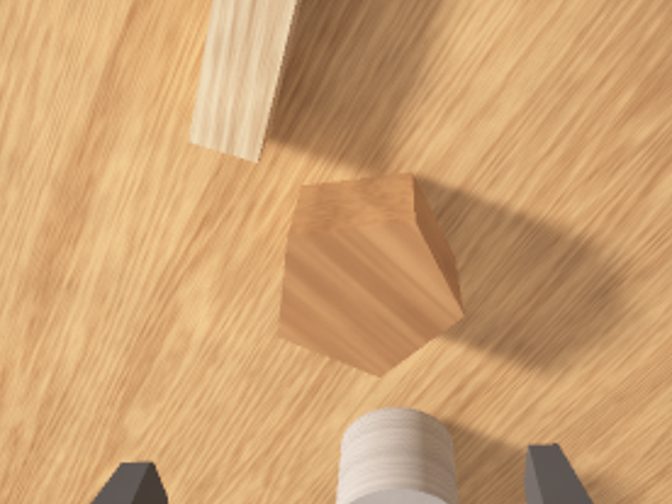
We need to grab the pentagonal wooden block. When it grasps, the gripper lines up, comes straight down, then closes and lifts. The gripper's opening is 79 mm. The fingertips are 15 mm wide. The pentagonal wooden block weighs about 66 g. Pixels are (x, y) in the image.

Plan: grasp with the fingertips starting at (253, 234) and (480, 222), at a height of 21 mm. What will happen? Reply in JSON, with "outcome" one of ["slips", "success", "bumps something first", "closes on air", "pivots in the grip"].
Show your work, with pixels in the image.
Way in: clear.
The fingers overlap it by 18 mm from their tips.
Width at the pads: 51 mm
Once gripped, the pads press on it about 20° from head-on.
Weight: about 66 g
Center of mass: (366, 271), 18 mm horizontally from the middle of where it's gripped
The pads can hold that.
Answer: {"outcome": "success"}
